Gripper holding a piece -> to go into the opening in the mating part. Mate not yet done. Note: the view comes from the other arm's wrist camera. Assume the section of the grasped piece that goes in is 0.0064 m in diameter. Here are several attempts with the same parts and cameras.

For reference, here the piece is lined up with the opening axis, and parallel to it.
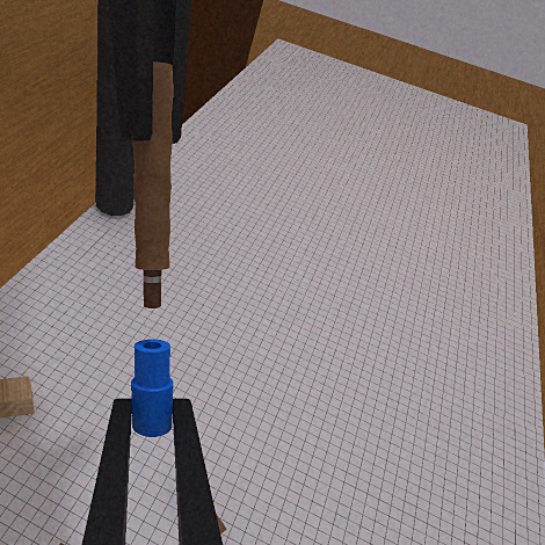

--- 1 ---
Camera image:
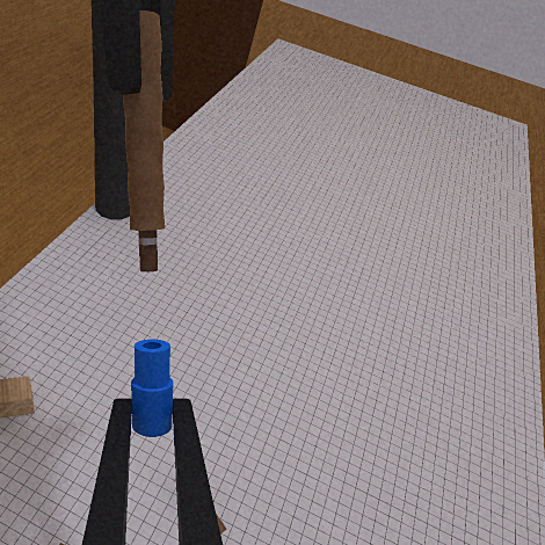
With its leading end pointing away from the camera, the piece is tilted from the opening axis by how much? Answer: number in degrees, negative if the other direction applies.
-2
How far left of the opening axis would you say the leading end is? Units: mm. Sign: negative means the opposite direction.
+1
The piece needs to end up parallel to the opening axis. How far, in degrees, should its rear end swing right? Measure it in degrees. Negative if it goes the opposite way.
+2
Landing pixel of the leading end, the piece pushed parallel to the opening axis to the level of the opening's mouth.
(149, 342)
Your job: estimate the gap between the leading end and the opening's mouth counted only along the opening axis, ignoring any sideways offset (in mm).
27

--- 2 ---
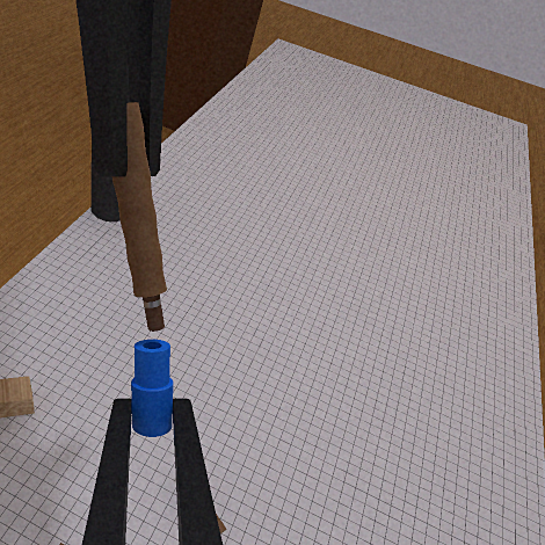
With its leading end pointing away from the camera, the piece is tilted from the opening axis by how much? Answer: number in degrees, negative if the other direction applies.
+1
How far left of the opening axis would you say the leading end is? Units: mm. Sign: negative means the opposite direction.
-2
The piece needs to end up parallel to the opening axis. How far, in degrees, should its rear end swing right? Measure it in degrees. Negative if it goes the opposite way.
+9
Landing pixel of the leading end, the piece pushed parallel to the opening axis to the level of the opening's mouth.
(156, 344)
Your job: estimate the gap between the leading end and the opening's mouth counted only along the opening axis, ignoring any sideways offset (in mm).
6

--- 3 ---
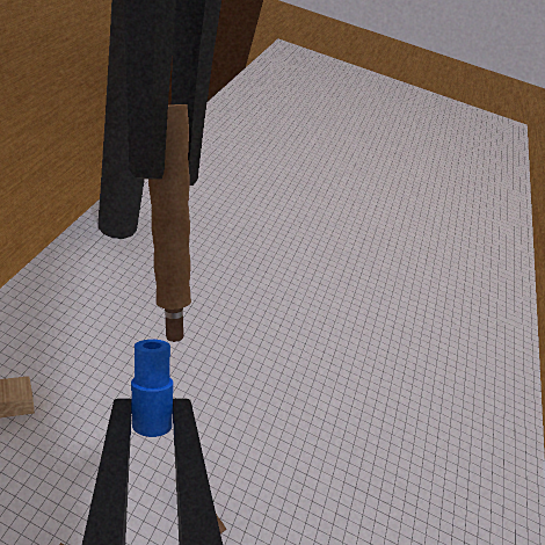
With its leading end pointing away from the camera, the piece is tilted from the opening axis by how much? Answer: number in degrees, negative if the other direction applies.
+8
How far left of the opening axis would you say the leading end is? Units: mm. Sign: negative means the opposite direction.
-8
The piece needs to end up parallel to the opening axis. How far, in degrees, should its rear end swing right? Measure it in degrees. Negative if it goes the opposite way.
+4
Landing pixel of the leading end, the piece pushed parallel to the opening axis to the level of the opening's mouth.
(174, 350)
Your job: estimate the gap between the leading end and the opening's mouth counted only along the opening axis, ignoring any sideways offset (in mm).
5

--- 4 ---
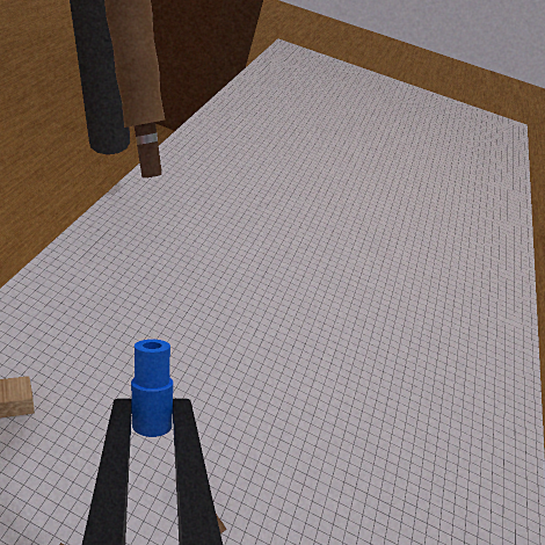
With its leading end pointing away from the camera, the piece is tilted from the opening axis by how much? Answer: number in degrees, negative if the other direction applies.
+5
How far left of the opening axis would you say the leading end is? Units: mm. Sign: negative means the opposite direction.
0
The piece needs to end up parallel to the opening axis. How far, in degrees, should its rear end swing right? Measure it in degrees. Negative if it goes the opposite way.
+9
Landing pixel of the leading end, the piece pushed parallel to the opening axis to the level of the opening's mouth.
(151, 347)
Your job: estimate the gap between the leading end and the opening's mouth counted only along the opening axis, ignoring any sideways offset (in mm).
57

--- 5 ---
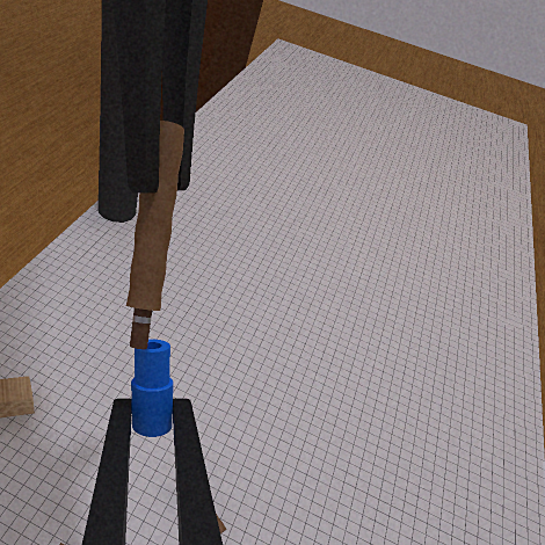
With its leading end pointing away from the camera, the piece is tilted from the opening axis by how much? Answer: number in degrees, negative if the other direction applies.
-13
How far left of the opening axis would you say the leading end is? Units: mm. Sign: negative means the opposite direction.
+5
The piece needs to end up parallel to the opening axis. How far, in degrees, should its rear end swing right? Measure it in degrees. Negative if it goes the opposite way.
-8
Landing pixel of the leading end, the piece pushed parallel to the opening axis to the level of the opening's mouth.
(138, 355)
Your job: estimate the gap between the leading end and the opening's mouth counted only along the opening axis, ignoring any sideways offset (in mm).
3

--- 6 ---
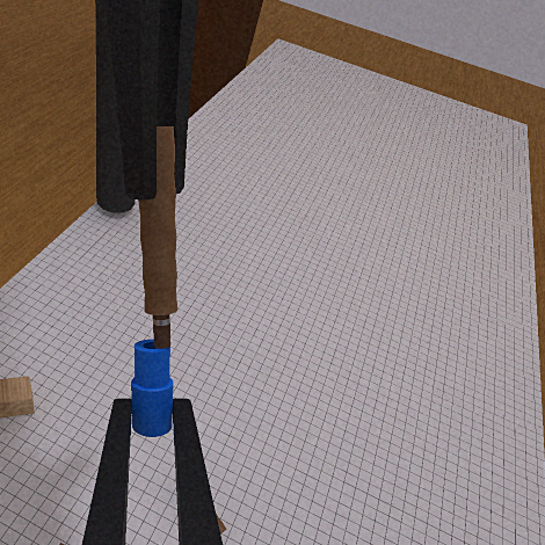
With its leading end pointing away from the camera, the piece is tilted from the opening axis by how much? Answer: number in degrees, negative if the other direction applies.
+1
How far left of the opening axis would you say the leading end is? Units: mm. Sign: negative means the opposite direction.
-4
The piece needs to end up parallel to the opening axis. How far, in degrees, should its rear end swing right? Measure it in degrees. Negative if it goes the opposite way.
+3
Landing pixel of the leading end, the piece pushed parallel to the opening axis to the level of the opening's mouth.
(162, 346)
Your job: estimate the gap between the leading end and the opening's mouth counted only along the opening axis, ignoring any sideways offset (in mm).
0
